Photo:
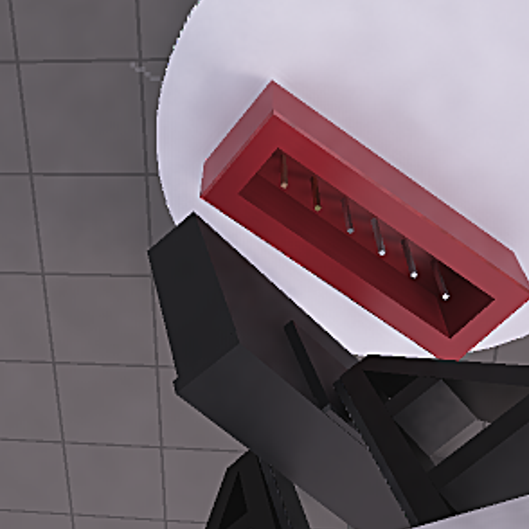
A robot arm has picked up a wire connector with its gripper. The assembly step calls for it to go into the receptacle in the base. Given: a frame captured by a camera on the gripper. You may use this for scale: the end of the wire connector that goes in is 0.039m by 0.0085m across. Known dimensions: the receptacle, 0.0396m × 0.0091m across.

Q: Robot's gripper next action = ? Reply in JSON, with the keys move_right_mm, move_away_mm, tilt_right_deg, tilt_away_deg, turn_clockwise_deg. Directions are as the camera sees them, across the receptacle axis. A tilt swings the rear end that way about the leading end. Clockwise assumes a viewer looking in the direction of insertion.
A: {"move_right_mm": 15.9, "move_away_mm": -4.8, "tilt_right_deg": -13, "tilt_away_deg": -5, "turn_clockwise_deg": -13}
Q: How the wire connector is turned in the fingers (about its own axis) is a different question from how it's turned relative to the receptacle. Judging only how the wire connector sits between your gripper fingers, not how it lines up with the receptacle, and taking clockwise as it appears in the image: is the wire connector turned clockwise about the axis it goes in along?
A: No
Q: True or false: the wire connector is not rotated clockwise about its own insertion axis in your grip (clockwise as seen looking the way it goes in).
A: True
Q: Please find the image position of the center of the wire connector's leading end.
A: (260, 309)
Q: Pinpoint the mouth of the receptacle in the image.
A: (367, 247)
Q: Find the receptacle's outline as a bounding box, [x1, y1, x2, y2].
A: [237, 147, 495, 339]
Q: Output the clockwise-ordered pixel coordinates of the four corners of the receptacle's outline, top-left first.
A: (277, 147), (495, 299), (450, 339), (237, 194)
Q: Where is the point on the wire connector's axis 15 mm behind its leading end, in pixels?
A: (288, 378)
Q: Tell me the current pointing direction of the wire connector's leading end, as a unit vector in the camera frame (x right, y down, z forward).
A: [-0.11, -0.48, 0.87]
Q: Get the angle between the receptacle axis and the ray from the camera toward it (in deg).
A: 31 degrees
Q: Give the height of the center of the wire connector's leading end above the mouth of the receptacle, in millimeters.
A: 6.7 mm
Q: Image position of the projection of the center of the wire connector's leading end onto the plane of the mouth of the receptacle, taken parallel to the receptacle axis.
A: (260, 284)
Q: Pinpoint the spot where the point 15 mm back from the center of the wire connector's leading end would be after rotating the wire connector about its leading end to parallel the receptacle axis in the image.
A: (260, 375)
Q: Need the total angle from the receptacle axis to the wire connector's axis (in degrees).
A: 14 degrees
